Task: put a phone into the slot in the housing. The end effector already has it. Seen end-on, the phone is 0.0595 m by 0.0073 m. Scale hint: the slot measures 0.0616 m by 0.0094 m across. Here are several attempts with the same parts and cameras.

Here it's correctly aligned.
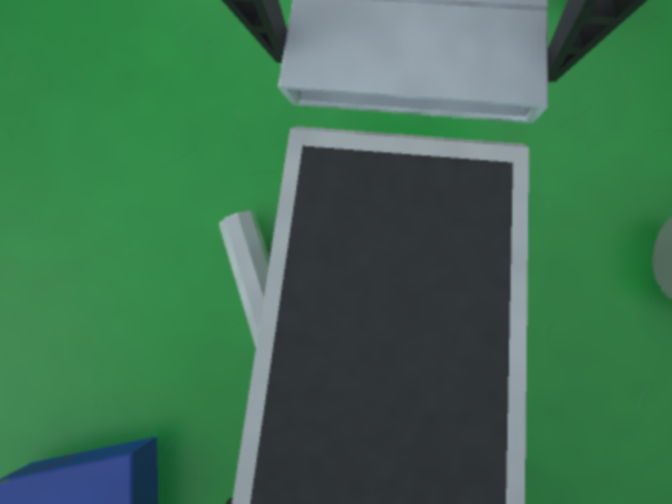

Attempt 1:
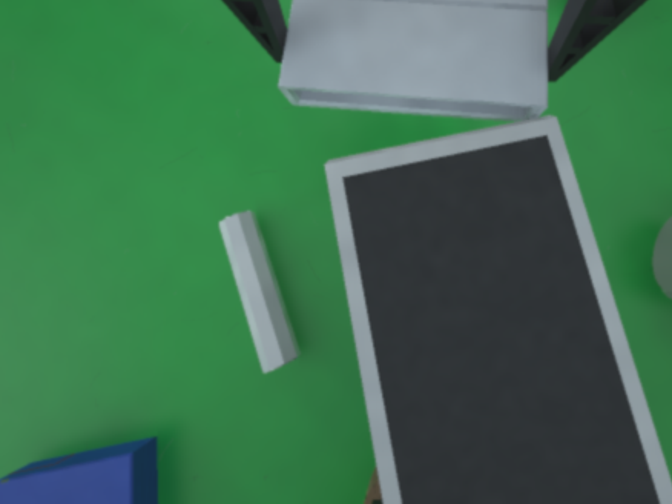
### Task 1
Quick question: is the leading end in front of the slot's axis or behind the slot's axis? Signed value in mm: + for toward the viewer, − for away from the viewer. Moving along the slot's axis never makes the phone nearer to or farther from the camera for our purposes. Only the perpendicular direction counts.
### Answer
-0.6
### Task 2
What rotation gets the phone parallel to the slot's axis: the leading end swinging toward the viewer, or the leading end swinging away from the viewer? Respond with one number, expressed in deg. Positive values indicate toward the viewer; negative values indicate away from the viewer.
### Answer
-1.0
